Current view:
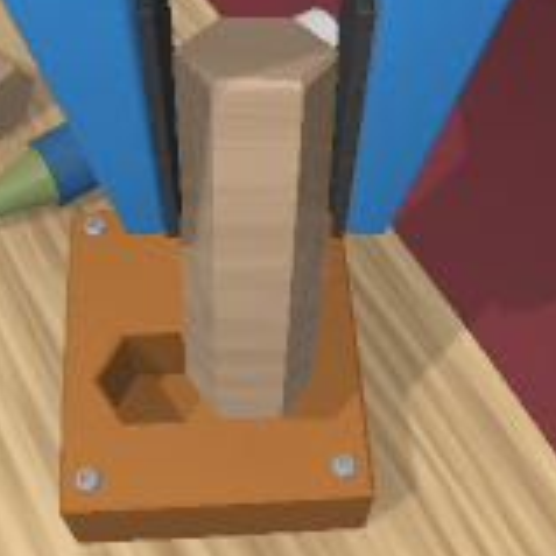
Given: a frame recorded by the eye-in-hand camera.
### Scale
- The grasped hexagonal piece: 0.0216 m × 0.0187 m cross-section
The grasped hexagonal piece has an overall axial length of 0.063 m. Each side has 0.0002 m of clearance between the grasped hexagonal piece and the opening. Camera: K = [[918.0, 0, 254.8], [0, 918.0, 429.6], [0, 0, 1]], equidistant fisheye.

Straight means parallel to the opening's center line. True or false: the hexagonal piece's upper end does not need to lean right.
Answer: true
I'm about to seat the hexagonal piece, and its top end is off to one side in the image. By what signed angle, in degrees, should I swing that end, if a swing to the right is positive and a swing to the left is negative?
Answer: -3.2°
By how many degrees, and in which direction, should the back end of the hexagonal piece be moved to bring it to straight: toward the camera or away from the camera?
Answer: 13.8°, toward the camera
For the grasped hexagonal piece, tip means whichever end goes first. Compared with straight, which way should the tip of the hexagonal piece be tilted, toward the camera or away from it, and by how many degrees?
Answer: Away from the camera, 13.8°
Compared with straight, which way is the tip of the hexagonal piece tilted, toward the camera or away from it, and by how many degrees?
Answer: Toward the camera, 13.8°
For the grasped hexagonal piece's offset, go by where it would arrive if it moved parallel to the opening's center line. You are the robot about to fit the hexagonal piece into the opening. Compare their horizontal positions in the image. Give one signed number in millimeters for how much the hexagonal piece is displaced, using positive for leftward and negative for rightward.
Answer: -17.0 mm
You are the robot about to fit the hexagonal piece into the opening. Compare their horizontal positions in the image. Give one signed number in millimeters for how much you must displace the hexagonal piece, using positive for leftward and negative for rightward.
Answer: +17.0 mm
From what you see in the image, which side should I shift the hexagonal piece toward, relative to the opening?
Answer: The left
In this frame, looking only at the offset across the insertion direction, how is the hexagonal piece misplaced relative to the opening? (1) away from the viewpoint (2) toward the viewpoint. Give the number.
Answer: 2
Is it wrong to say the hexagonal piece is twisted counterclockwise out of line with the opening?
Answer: Yes
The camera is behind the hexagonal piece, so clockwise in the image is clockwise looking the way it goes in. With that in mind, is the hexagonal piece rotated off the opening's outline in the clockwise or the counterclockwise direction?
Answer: It's rotated off in the clockwise direction.
